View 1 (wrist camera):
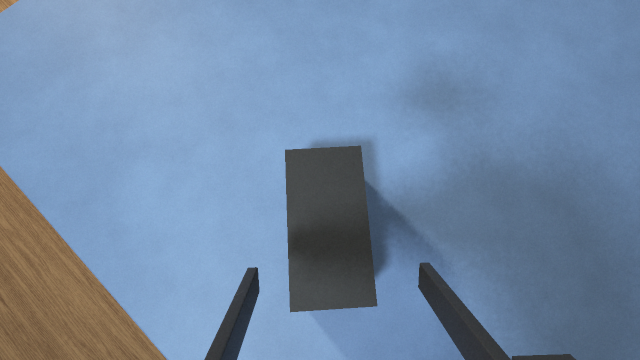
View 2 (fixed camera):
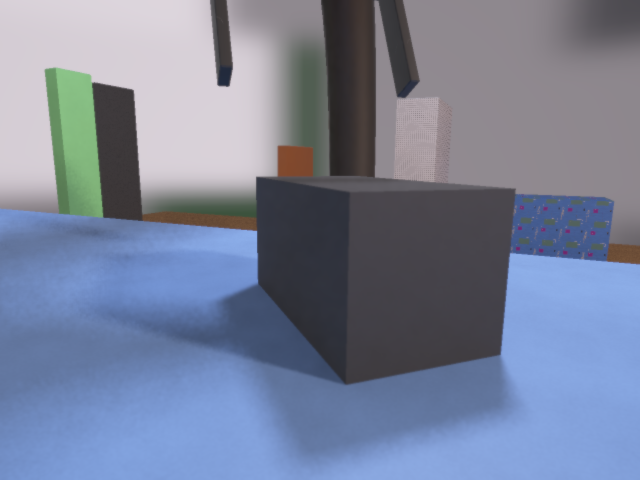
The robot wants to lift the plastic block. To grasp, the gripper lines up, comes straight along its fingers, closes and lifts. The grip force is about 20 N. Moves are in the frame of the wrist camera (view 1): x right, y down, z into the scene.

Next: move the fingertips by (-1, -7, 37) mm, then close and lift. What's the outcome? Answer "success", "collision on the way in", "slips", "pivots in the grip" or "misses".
misses

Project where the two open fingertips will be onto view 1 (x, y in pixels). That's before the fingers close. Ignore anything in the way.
(270, 245) and (394, 242)
